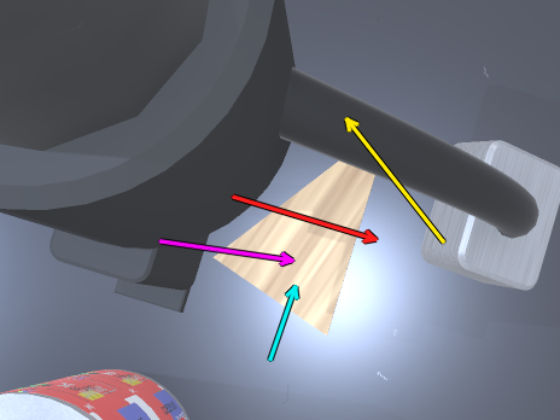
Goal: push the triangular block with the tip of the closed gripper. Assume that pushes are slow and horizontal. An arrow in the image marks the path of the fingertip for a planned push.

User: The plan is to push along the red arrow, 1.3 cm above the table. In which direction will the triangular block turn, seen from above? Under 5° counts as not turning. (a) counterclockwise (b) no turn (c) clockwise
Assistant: c
